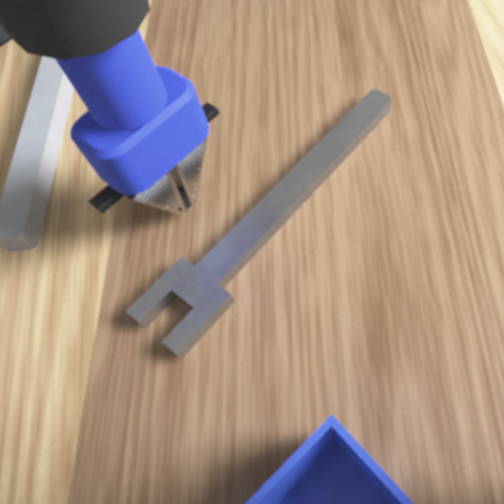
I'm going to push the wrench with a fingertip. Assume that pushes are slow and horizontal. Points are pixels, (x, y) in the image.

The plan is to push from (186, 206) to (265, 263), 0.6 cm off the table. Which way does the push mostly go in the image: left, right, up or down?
right

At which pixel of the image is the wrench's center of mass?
(273, 211)

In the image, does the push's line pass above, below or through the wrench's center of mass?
Below it

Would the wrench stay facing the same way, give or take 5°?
No
